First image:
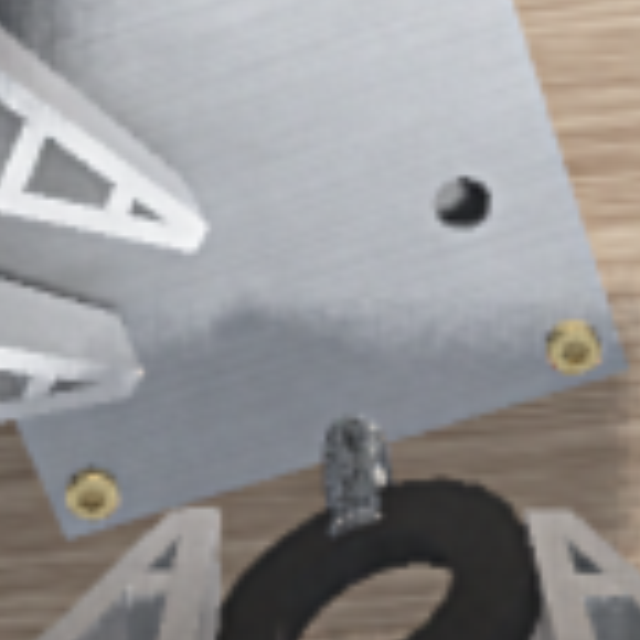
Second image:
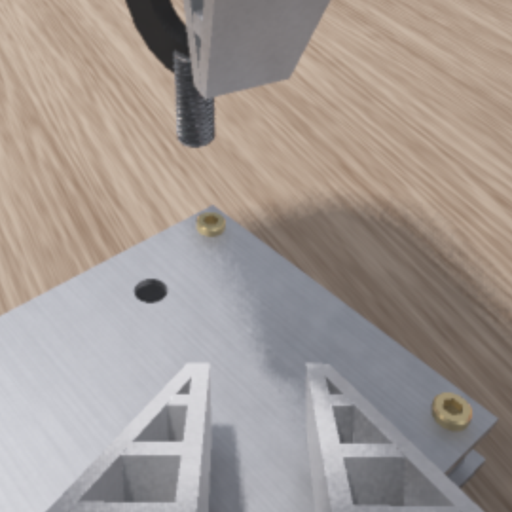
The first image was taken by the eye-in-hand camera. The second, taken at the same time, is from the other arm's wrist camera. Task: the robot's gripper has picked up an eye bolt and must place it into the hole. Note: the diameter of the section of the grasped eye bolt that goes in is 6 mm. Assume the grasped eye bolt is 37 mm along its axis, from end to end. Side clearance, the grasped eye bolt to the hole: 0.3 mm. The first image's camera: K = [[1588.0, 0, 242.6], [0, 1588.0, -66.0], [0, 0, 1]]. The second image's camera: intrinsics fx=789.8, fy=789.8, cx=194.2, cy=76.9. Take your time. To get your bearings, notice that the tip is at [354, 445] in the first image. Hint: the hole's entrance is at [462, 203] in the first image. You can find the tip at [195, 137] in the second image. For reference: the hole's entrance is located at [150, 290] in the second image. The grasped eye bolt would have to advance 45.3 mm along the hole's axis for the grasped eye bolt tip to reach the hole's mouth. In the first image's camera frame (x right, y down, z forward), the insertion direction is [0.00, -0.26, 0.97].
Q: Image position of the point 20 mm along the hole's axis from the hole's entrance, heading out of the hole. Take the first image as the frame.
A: [488, 285]
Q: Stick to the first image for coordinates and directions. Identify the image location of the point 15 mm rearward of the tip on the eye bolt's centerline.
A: [364, 544]
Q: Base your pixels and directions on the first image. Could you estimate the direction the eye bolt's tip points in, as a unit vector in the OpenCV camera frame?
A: [0.01, -0.21, 0.98]
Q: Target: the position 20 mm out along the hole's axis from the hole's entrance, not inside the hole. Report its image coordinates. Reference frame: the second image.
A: [150, 210]
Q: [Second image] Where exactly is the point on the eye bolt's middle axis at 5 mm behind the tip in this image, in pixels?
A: [195, 109]
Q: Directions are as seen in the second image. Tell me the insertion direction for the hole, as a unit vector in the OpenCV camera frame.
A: [-0.02, 0.87, 0.49]
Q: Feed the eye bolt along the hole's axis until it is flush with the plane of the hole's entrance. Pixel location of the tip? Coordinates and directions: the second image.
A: [190, 346]
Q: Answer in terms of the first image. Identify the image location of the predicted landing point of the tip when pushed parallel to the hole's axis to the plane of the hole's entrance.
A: [328, 222]
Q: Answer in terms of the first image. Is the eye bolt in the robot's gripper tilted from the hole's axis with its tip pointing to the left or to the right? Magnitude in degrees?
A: 0 deg
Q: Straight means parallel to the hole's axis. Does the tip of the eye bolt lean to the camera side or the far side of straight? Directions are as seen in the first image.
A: It leans to the far side, by 3°.
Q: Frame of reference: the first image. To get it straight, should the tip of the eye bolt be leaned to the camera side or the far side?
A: Lean it 3° to the camera side.
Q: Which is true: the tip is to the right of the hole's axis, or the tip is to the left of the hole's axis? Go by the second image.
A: right
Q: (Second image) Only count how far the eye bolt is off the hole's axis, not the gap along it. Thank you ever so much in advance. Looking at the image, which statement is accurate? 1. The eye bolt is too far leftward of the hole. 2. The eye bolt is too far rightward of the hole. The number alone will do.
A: 2
